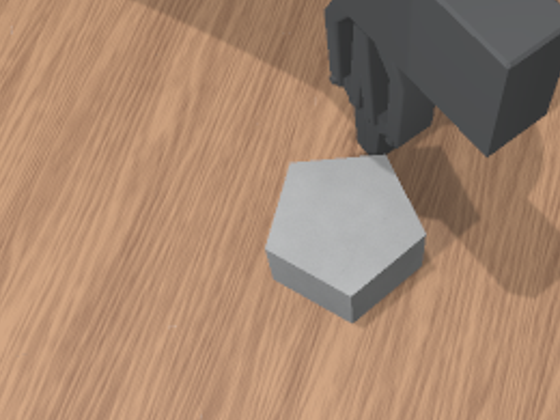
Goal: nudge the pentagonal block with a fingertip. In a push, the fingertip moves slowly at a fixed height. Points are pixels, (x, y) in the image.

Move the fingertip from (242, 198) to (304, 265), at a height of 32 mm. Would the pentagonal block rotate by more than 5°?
Yes.
